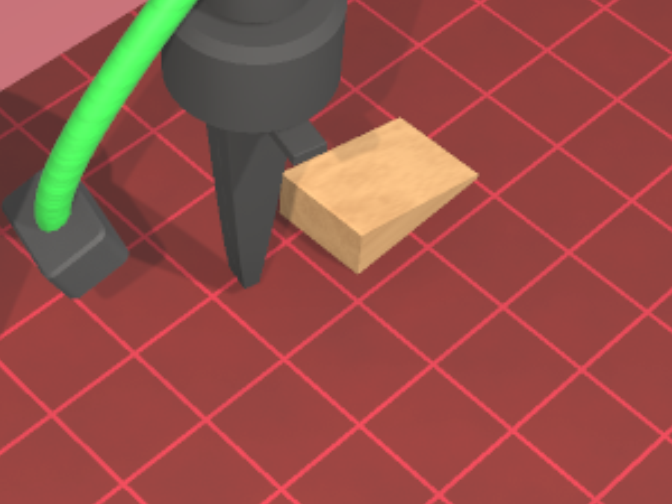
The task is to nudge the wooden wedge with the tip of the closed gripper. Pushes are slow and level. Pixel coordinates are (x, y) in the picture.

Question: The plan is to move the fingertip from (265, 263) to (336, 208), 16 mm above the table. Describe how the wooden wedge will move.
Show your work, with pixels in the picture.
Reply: In the picture, it goes mostly right.
The center of mass is at (364, 194). Projected to the push's height, it's at (365, 185).
The push's line passes through the center of mass.
Pushing right, through the center of mass, slides it with almost no turn.
Answer: It slides along with almost no turn.
